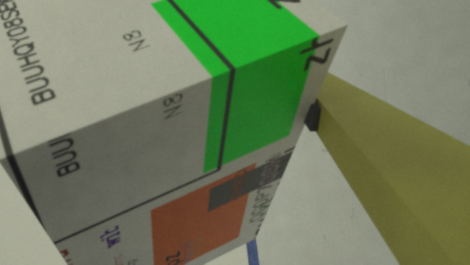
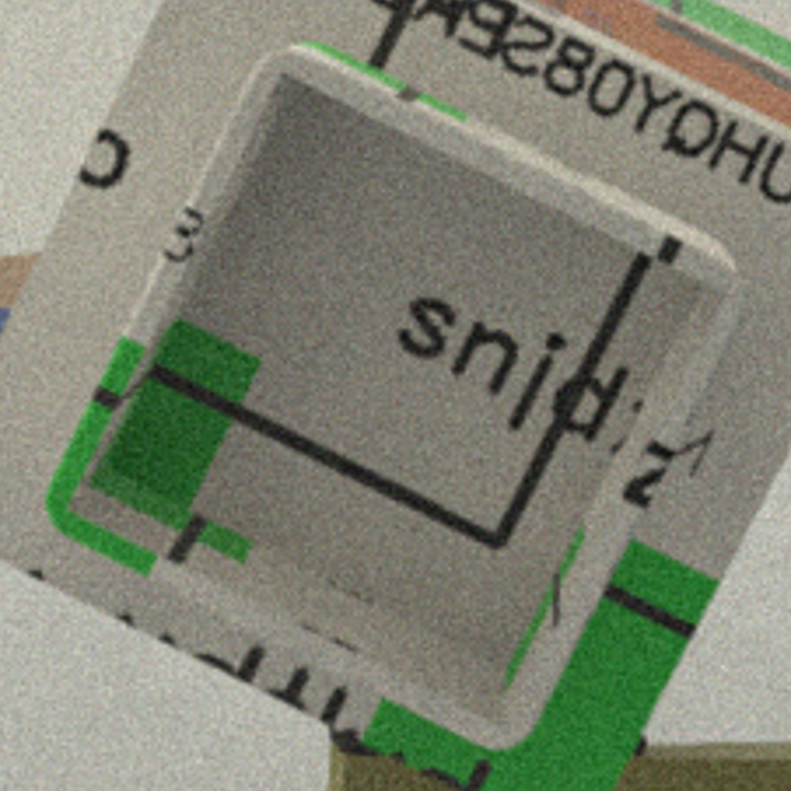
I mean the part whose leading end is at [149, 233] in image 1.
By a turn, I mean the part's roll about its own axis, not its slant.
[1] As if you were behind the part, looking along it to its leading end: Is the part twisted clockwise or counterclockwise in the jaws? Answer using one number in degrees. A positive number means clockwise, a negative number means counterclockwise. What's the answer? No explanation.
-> -24
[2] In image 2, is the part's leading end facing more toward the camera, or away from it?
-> toward
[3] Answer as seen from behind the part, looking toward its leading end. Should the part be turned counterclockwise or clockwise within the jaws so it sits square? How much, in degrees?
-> 24° clockwise
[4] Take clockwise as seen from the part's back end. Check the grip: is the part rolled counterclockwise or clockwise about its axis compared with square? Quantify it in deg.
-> 24° counterclockwise
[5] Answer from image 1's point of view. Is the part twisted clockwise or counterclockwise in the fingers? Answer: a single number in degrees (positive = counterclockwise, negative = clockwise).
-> 24
